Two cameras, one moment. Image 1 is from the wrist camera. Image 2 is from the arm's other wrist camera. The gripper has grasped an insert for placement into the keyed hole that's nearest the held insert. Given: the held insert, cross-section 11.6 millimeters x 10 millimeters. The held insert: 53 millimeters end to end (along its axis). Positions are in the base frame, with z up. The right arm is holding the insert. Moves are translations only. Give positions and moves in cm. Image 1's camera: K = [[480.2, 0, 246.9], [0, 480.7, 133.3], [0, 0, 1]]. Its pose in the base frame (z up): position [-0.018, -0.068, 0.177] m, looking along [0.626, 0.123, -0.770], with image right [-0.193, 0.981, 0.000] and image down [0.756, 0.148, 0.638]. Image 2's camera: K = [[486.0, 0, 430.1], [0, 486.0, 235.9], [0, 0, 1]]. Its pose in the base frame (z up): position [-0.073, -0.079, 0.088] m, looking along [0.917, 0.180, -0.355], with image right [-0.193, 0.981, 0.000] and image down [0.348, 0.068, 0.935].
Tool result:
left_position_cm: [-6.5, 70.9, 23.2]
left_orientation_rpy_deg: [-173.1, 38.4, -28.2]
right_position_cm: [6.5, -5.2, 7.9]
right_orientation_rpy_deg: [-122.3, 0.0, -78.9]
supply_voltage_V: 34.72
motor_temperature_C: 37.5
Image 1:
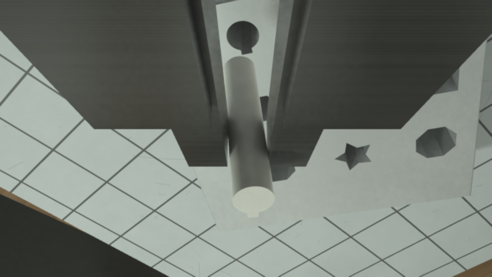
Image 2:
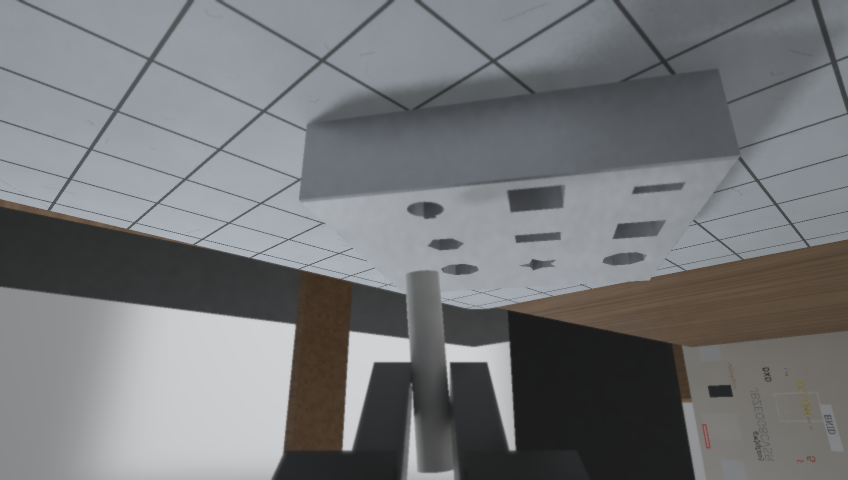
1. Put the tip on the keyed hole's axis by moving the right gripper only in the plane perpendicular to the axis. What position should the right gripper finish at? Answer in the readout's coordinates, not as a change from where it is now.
[6.4, -5.1, 7.9]

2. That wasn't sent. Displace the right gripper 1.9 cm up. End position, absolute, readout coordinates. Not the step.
[6.5, -5.2, 9.8]
